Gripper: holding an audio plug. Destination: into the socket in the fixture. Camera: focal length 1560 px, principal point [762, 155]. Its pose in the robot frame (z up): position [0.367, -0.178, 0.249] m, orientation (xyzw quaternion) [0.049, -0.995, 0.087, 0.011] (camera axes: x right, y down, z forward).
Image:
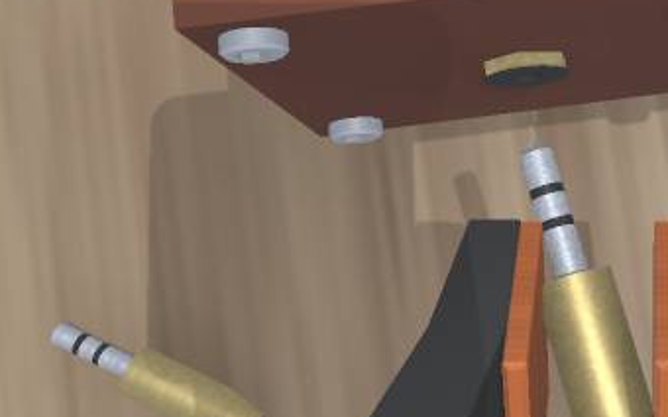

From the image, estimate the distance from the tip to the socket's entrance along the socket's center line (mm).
9.9 mm
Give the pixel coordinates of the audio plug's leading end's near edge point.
[533, 146]
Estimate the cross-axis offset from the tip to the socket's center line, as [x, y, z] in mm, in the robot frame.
[0.7, 0.2, -9.2]
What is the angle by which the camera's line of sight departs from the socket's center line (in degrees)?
77°
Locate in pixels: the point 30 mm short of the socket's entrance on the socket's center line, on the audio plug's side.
[558, 350]
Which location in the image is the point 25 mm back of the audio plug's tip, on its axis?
[604, 383]
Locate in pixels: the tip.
[534, 148]
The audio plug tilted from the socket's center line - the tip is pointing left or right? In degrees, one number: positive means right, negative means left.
-10
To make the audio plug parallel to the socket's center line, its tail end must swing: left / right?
Left
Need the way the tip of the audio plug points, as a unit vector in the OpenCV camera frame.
[-0.30, -0.94, 0.15]
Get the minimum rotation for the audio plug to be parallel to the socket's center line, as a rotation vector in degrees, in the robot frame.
[0, 0, -10]
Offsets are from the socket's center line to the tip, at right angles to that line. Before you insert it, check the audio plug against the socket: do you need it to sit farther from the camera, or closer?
Farther
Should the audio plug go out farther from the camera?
Yes
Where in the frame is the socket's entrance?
[527, 76]
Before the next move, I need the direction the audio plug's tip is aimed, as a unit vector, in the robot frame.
[0.39, -0.92, 0.00]
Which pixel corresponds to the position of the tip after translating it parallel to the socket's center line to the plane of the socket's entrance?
[523, 55]
